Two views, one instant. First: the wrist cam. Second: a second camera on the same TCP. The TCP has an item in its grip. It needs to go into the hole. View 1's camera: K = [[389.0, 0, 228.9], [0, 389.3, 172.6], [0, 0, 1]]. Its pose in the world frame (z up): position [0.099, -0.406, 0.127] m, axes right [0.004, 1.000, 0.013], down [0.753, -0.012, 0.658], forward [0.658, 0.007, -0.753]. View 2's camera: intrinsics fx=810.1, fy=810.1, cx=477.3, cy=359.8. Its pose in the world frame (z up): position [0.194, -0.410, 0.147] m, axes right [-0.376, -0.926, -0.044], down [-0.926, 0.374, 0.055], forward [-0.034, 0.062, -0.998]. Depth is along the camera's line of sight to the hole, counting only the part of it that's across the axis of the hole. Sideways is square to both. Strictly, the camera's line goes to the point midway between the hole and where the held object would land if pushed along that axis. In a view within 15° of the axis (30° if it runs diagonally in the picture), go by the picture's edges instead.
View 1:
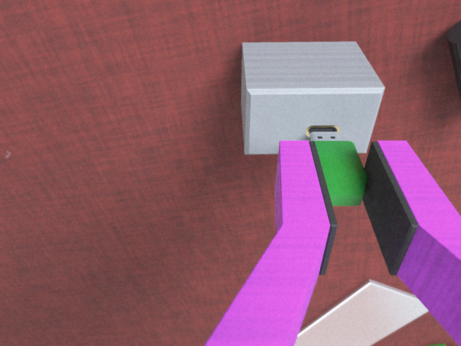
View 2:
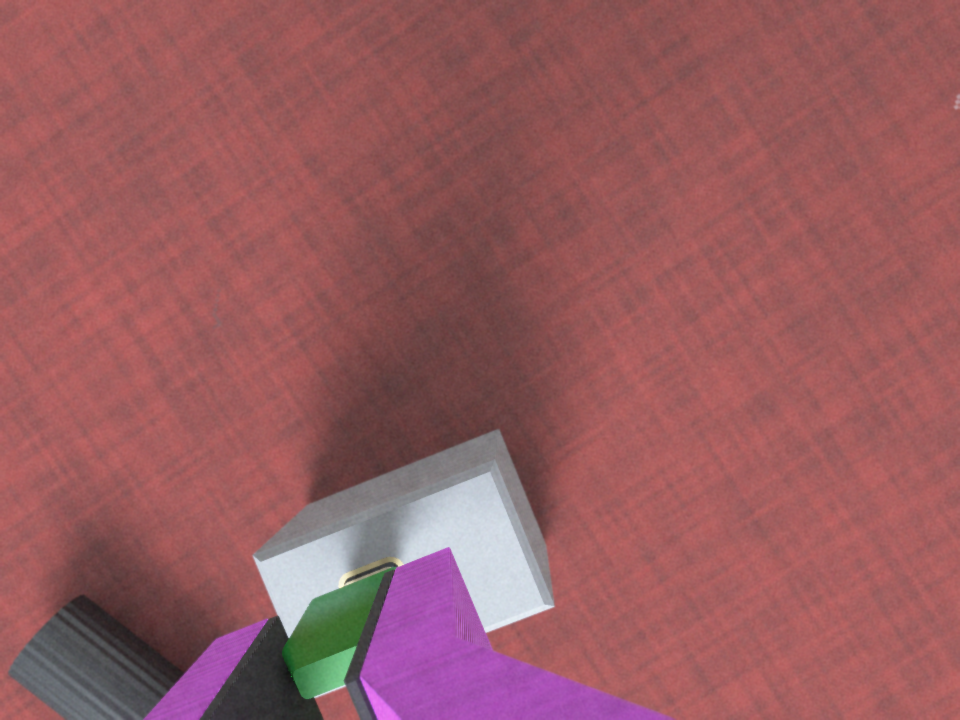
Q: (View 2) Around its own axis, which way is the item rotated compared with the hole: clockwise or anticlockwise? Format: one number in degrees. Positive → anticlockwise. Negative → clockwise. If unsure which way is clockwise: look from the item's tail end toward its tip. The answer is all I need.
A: 0
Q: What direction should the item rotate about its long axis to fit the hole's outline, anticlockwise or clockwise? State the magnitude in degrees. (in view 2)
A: 0°
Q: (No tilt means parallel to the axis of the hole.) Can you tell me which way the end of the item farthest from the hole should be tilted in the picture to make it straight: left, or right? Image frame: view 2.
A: Left
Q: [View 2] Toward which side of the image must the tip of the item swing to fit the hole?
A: Right
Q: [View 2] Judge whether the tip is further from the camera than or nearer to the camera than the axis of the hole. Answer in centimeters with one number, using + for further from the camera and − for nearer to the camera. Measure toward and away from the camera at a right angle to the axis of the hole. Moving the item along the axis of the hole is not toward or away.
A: 0.00
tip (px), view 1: [323, 134]
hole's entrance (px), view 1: [322, 131]
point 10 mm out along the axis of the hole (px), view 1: [329, 152]
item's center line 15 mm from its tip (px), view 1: [333, 166]
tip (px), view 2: [370, 582]
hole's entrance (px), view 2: [372, 578]
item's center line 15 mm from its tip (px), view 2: [352, 624]
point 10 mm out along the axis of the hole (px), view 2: [358, 603]
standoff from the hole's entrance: 0.17 cm
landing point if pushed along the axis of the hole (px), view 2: [372, 578]
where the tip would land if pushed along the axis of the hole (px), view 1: [322, 131]
